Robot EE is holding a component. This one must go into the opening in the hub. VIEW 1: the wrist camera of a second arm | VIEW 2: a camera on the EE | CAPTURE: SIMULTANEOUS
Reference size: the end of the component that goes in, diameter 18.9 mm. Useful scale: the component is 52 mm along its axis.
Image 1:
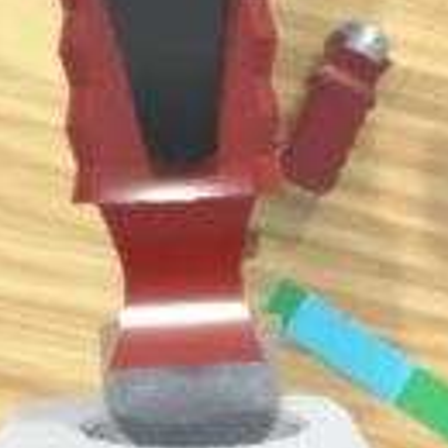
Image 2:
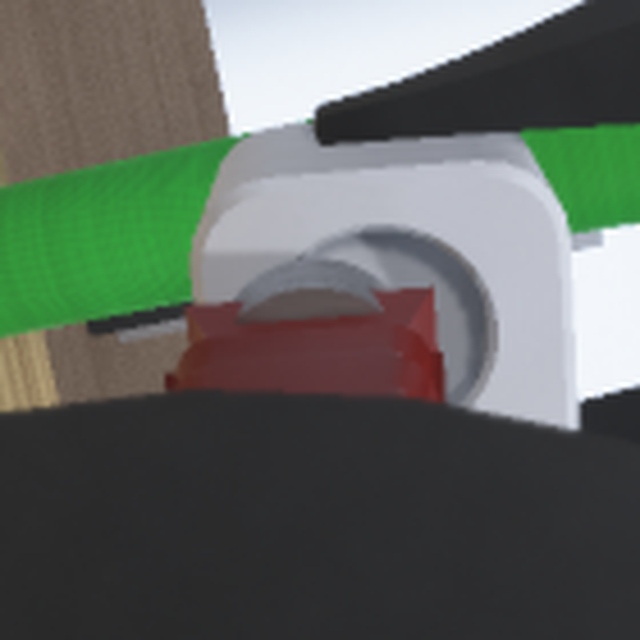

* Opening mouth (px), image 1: [194, 423]
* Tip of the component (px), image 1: [194, 406]
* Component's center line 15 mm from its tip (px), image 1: [185, 262]
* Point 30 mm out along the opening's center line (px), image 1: [188, 111]
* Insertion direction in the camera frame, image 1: [0.01, 0.98, 0.22]
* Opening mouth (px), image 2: [380, 338]
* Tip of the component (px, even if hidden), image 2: [317, 346]
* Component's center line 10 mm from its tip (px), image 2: [314, 388]
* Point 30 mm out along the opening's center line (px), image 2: [388, 466]
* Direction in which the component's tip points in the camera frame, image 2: [0.00, -0.33, 0.94]
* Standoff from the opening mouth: 0.6 mm
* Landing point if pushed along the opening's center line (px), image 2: [317, 344]
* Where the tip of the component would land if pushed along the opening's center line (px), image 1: [194, 411]
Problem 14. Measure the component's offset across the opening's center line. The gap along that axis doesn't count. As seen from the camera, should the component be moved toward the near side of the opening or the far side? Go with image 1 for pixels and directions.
near
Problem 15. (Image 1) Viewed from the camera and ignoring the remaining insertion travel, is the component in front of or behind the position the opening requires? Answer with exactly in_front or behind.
behind
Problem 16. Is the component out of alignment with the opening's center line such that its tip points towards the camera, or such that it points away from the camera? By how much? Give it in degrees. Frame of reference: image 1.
1° towards
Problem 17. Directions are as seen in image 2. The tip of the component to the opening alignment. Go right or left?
Right
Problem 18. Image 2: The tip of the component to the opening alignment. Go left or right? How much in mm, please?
6.1 mm right
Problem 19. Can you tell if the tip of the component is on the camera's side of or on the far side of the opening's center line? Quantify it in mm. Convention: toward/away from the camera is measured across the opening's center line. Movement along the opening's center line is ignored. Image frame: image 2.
0.6 mm to the far side
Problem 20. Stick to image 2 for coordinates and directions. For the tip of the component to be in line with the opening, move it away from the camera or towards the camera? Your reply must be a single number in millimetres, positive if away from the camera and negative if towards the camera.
-0.6
